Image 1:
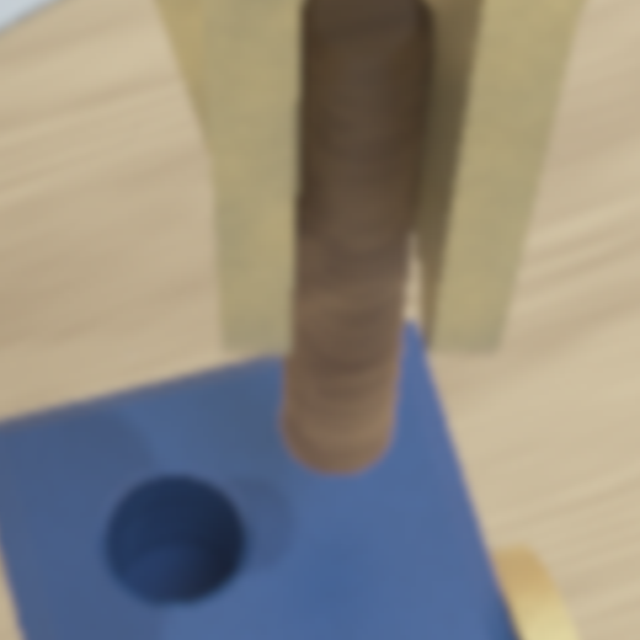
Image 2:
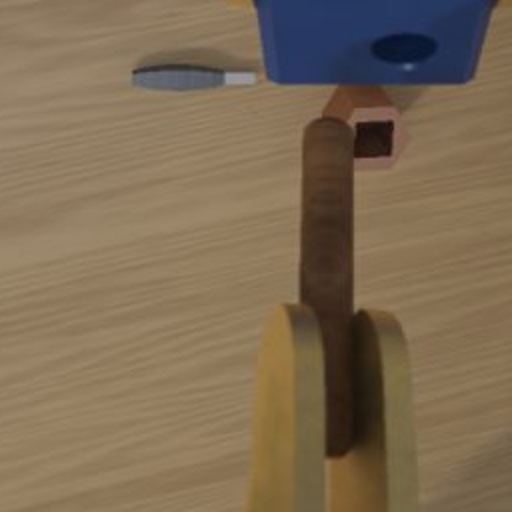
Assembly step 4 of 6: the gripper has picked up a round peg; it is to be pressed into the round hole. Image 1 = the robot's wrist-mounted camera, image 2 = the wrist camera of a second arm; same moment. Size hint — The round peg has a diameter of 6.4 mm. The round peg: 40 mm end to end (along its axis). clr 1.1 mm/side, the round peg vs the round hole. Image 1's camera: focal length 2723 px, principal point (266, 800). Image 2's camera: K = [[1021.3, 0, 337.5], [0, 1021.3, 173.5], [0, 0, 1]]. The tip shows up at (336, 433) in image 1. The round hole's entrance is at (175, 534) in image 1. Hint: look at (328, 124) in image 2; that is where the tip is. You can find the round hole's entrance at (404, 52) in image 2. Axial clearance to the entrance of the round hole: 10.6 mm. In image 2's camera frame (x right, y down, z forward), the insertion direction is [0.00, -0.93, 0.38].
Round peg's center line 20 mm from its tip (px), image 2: (326, 279)
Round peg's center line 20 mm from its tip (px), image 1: (348, 254)
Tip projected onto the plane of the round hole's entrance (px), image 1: (331, 508)
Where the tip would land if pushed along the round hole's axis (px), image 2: (328, 49)
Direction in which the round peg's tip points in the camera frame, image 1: [-0.01, 0.33, 0.94]
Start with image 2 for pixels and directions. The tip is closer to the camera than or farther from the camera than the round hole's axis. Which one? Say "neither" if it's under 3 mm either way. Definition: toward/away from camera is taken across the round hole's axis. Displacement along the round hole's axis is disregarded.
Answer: neither
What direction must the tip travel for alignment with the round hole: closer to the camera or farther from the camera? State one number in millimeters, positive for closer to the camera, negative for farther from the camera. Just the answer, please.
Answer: -1
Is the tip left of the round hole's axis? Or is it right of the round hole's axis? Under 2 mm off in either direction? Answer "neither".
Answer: Left
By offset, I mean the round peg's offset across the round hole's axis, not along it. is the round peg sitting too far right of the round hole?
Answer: no
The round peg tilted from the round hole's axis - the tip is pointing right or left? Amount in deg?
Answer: 1 degree right
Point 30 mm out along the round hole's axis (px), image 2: (410, 275)
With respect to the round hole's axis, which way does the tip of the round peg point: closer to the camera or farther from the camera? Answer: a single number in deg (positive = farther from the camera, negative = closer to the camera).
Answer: -1
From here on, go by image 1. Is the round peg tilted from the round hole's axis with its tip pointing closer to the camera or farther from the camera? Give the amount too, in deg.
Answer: 1 degree closer
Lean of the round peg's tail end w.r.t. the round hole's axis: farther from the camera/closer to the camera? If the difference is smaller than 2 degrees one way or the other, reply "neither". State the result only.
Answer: neither
